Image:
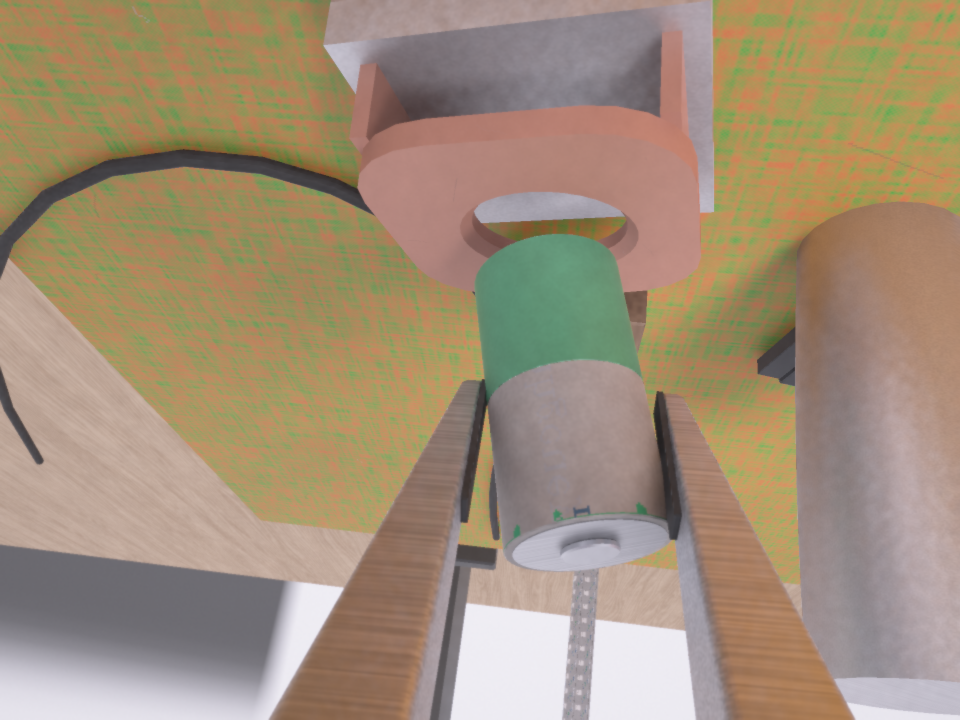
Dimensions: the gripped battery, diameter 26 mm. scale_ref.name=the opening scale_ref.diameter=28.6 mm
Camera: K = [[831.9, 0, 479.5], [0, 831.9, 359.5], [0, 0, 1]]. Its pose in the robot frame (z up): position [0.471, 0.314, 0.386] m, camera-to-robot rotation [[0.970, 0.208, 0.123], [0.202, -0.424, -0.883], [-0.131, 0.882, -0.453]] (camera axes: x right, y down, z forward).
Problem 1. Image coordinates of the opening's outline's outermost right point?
(626, 240)

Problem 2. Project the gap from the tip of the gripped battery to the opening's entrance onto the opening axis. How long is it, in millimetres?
8 mm

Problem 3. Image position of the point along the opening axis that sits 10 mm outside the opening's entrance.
(544, 286)

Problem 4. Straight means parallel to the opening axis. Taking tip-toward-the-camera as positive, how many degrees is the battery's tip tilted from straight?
-13 degrees

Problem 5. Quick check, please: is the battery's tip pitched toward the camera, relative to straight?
No

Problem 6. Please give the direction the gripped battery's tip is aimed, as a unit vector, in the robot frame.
[-0.21, -0.10, -0.97]

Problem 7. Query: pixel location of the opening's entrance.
(548, 235)

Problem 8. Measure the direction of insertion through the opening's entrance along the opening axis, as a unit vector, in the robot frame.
[-0.08, 0.16, -0.98]

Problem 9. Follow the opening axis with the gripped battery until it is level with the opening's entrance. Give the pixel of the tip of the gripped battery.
(548, 236)

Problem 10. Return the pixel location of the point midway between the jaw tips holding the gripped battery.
(570, 396)

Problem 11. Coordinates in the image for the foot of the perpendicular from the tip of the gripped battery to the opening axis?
(545, 278)

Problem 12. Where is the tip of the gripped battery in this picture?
(545, 278)

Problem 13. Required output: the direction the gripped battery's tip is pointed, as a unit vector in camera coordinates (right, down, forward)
[-0.09, -0.86, 0.51]
